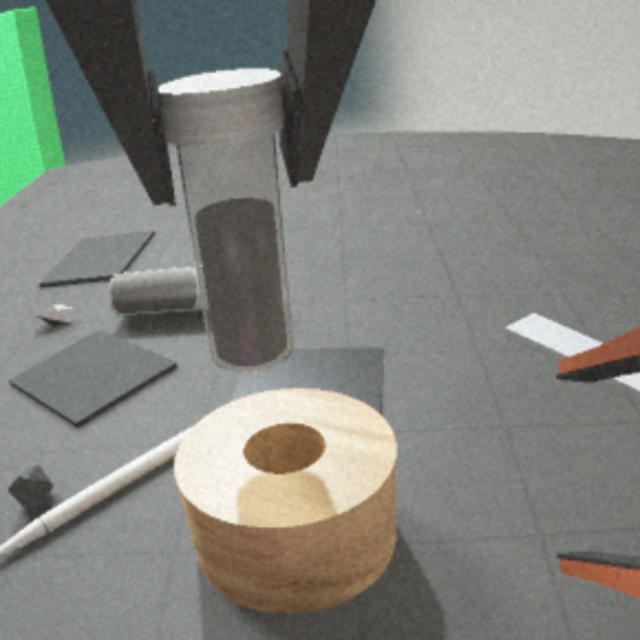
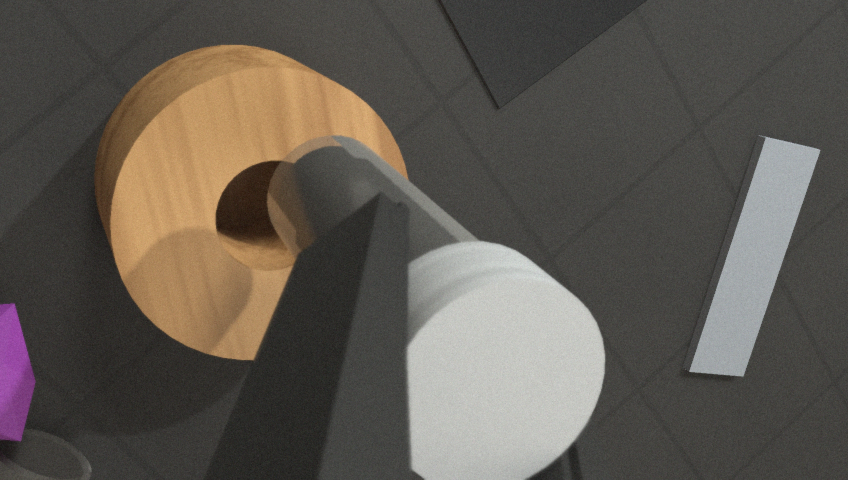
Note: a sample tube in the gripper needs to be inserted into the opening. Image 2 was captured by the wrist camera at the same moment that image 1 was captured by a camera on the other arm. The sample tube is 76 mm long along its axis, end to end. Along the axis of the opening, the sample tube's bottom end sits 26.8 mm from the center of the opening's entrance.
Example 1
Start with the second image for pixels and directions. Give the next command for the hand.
Swing the sample tube's tail end 2° toward the top of the picture, pivoting on its leading end. Move the sample tube 4 mm left and 12 mm toward the bottom of the picture. Then push it straight in.
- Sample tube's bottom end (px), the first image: (252, 351)
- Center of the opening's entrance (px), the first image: (284, 447)
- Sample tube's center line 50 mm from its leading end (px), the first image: (230, 183)
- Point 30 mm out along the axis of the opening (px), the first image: (273, 358)
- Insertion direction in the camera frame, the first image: [0.06, 0.76, 0.65]
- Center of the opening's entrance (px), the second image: (273, 216)
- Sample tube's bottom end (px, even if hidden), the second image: (328, 195)
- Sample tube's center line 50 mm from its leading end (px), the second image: (422, 301)
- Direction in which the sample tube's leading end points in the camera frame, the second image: [-0.35, -0.34, 0.87]
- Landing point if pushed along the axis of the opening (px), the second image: (290, 161)
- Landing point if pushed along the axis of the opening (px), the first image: (263, 427)
